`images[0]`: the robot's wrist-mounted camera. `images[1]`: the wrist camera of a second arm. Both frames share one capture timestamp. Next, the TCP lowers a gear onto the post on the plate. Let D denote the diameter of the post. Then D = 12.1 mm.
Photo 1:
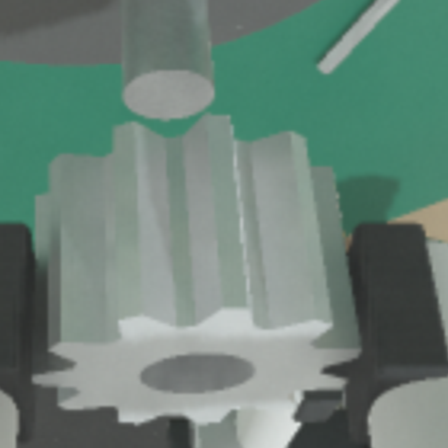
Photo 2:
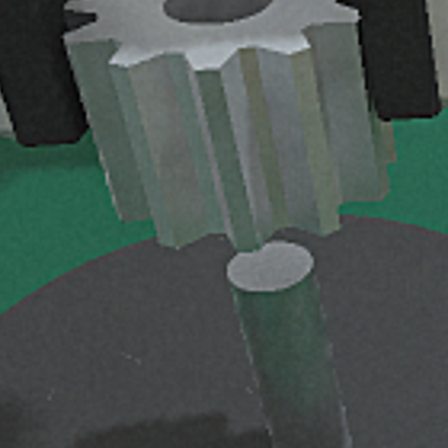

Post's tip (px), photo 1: [168, 95]
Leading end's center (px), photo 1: [185, 197]
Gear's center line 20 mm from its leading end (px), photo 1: [195, 349]
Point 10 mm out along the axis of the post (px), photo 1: [172, 161]
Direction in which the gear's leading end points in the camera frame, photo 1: [-0.04, -0.84, 0.54]
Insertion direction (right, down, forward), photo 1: [-0.04, -0.86, 0.51]
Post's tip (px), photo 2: [269, 266]
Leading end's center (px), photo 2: [256, 177]
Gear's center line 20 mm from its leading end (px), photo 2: [224, 26]
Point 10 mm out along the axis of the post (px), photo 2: [255, 203]
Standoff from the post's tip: 15 mm
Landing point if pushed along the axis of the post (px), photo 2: [278, 270]
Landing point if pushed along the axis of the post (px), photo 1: [178, 99]

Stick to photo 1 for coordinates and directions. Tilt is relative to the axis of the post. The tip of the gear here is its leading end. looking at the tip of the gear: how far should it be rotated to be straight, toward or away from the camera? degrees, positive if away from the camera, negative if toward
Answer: -2°

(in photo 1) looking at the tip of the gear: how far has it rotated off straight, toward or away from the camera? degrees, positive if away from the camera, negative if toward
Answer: +2°

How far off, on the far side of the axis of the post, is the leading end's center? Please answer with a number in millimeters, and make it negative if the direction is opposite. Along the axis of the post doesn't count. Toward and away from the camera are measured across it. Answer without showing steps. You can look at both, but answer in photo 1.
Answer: +1

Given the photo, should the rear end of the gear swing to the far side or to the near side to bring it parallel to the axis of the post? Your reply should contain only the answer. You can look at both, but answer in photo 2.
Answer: Near side

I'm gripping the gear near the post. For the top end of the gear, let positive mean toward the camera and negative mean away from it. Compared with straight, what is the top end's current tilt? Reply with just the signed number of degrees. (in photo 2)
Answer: -2
